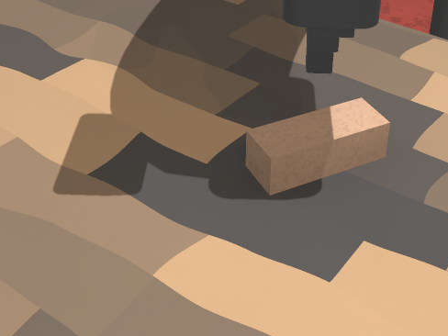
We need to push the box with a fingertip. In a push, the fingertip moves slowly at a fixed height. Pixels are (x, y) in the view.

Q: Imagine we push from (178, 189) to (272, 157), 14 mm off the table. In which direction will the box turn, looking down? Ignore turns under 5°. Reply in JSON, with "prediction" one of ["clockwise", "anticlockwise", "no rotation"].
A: {"prediction": "no rotation"}
